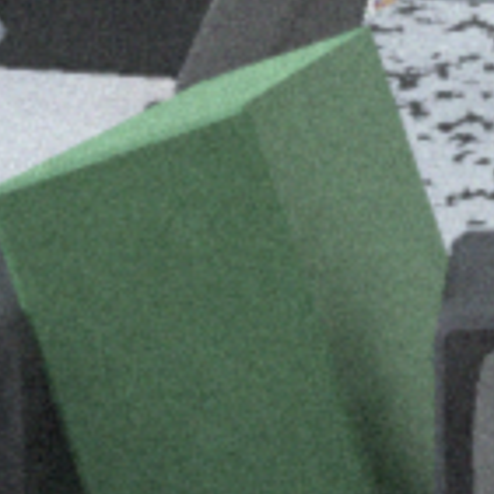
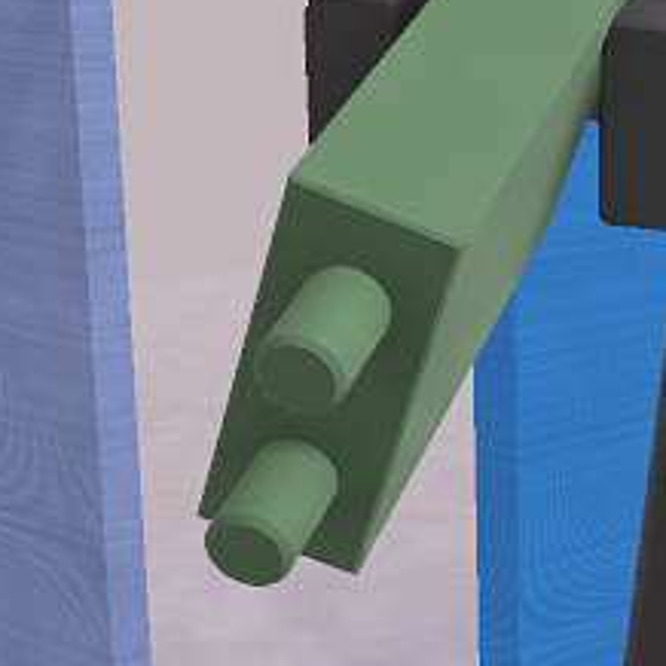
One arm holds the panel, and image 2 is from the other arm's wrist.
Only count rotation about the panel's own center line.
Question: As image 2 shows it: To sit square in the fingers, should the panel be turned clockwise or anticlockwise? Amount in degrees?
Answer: Anticlockwise, 19°
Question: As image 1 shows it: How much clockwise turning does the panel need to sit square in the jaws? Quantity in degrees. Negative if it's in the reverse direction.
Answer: 19
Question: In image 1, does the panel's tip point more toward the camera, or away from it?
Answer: Away
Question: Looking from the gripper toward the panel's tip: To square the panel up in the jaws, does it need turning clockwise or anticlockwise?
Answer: Clockwise
